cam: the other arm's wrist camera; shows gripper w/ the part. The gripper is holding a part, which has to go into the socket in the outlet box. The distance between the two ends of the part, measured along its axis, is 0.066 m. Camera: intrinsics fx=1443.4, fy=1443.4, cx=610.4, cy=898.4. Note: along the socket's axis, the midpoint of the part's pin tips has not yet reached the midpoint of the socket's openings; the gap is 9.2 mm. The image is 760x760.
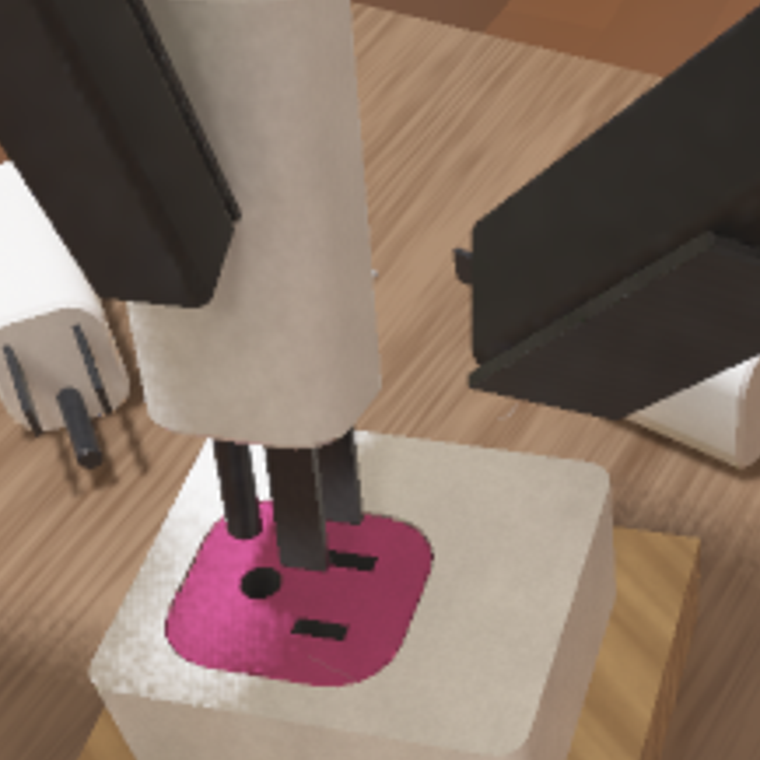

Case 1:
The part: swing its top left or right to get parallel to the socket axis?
left
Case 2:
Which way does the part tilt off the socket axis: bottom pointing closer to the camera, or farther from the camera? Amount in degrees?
14.3° closer
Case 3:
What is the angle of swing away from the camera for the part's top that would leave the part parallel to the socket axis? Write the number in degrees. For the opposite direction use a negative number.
-14.3
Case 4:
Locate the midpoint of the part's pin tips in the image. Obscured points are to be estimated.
[286, 539]
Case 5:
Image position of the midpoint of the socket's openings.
[300, 589]
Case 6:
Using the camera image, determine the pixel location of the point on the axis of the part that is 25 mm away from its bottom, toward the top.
[261, 354]
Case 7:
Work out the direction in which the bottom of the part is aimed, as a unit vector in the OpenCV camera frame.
[-0.03, 0.73, 0.69]
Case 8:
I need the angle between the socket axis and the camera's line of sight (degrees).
44.2
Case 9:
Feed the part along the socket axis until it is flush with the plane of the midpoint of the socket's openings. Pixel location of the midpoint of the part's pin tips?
[302, 586]
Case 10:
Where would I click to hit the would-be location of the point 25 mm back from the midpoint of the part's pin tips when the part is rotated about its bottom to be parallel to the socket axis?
[237, 388]
